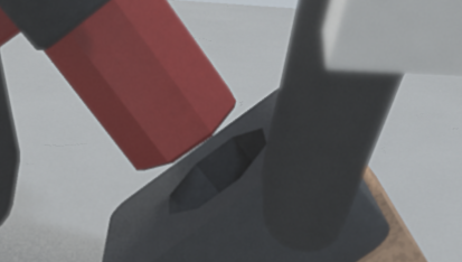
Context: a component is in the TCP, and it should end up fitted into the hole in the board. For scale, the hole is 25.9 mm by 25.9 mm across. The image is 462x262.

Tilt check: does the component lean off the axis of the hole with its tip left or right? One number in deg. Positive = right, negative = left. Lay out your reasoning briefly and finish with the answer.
Tip at (187, 132)
30 mm back along its center line: (101, 17)
If it were straight, that would be at (96, 21)
The difference has a component of 6.5 px right
At about 4.99 px/mm, that's 6.5 / 4.99 = 1.3 mm
Its rear end leans asin(1.3 / 30) = 2° that way, so its tip points left
=> -2

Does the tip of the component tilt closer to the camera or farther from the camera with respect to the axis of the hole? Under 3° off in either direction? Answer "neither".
neither

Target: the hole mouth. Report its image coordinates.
(216, 170)

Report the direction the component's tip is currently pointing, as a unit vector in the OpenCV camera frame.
[0.56, 0.77, 0.31]

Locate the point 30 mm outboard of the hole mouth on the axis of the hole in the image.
(128, 63)

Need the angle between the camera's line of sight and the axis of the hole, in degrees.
72°

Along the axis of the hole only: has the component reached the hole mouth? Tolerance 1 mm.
no

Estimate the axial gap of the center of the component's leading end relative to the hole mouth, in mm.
11.0 mm

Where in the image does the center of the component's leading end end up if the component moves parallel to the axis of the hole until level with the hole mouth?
(218, 171)

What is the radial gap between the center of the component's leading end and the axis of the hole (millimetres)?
1.3 mm
